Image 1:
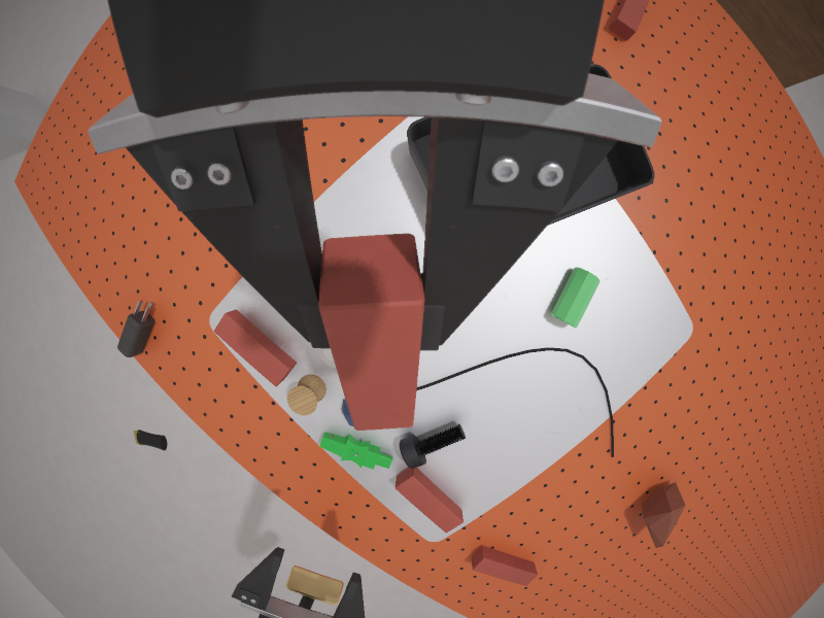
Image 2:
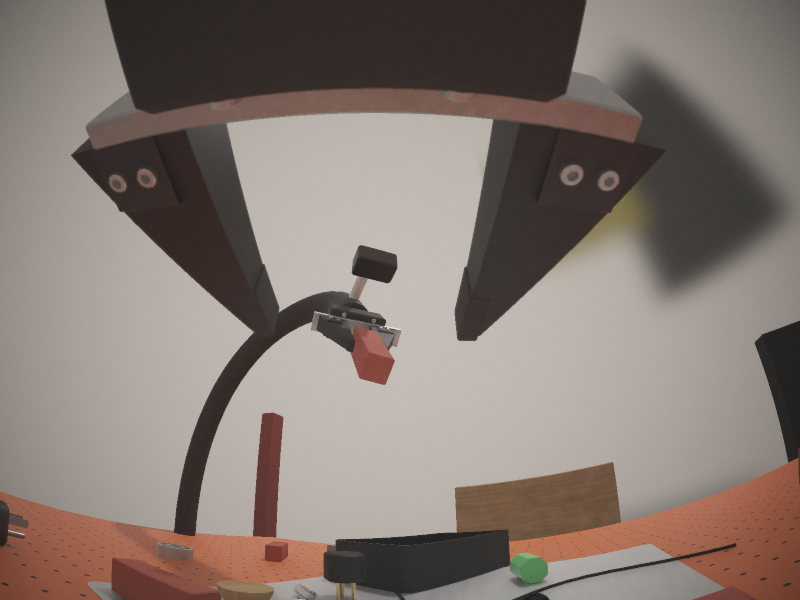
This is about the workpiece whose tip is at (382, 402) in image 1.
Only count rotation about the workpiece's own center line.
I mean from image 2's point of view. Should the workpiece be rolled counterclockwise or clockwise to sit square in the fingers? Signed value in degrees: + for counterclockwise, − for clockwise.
6
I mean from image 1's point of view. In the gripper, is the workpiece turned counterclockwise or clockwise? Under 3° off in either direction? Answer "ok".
counterclockwise
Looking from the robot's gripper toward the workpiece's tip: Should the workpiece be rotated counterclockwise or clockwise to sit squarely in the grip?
clockwise
